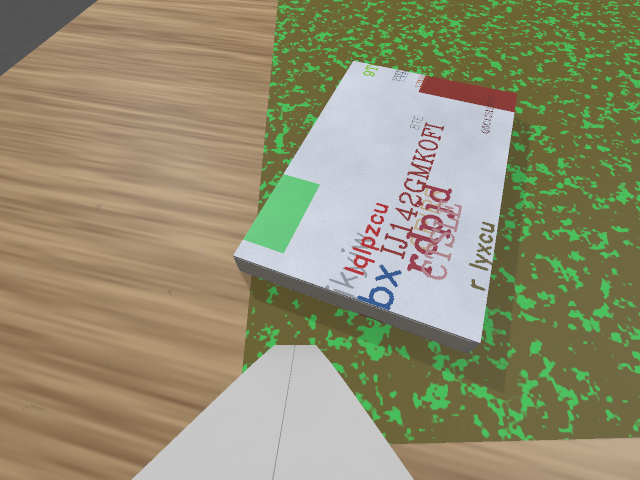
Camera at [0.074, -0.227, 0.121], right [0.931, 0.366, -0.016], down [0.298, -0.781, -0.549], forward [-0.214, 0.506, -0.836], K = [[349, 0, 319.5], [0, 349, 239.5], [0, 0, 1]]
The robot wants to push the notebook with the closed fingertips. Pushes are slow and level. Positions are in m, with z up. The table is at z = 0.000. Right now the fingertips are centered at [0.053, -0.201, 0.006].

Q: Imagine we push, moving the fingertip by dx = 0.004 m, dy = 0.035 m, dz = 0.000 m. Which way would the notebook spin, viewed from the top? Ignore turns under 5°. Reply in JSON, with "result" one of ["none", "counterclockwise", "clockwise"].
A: {"result": "none"}
